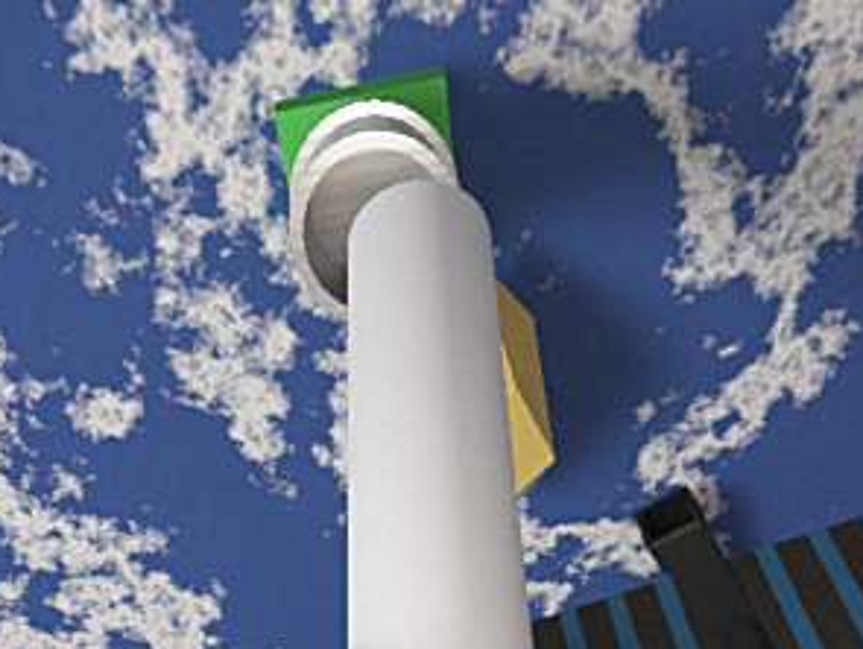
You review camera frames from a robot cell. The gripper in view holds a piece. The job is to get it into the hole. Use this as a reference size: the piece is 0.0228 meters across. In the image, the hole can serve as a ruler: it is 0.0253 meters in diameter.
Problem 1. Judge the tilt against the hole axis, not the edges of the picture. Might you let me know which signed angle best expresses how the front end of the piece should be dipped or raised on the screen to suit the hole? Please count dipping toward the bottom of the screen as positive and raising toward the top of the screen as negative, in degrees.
+27°
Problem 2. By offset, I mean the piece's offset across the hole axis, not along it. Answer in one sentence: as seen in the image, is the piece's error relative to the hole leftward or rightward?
Its error is rightward.
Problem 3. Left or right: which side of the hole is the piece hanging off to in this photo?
right
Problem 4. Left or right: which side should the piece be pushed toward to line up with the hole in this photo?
left
